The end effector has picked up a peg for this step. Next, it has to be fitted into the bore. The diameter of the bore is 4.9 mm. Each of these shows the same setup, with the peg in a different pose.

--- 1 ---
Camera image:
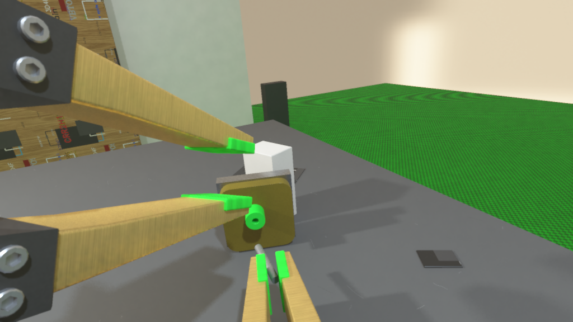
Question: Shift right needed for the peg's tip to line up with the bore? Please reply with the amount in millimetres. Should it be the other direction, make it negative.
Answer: -0.2

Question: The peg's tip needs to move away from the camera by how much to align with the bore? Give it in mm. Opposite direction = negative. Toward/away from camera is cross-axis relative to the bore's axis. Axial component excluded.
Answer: -3.3

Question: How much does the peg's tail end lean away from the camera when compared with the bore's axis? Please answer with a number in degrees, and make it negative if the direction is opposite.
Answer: -3
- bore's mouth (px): [255, 221]

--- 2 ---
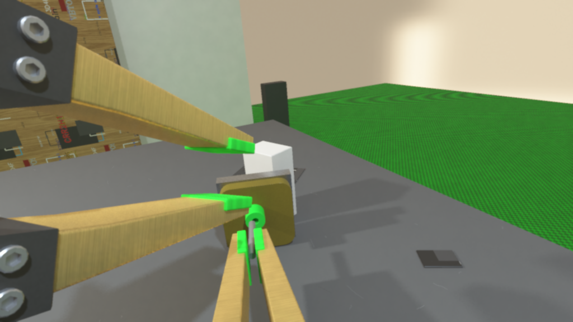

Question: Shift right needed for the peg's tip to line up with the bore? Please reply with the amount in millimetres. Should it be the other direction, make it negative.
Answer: 2.4

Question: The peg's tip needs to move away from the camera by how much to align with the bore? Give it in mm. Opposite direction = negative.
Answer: 3.2

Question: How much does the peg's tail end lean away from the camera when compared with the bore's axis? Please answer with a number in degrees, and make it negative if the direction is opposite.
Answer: 1
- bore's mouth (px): [255, 221]

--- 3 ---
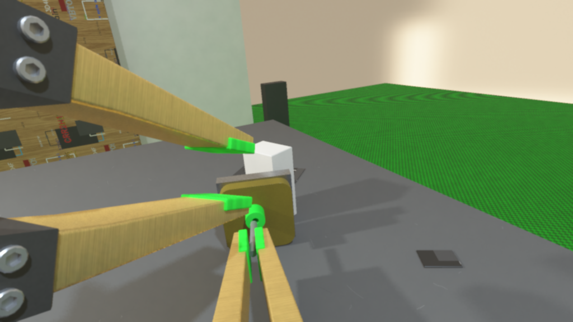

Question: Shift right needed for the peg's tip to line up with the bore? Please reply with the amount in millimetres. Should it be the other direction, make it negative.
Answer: 1.3

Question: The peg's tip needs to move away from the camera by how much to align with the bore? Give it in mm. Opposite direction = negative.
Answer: 0.2

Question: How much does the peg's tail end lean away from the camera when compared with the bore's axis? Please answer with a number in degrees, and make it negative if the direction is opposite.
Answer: 0
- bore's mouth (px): [255, 221]

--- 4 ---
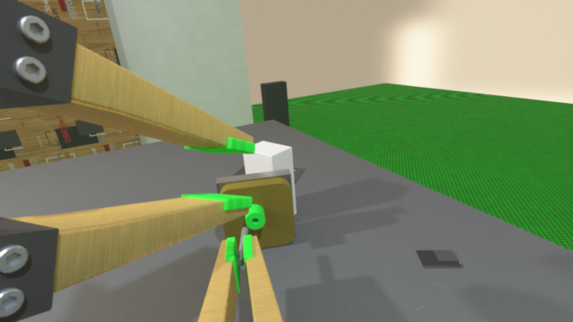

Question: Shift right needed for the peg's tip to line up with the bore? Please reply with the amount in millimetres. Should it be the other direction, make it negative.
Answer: 7.6

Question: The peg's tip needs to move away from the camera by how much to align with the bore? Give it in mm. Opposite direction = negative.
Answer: -0.6

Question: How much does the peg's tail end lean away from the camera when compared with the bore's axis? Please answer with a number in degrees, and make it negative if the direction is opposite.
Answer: 0
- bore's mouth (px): [255, 221]
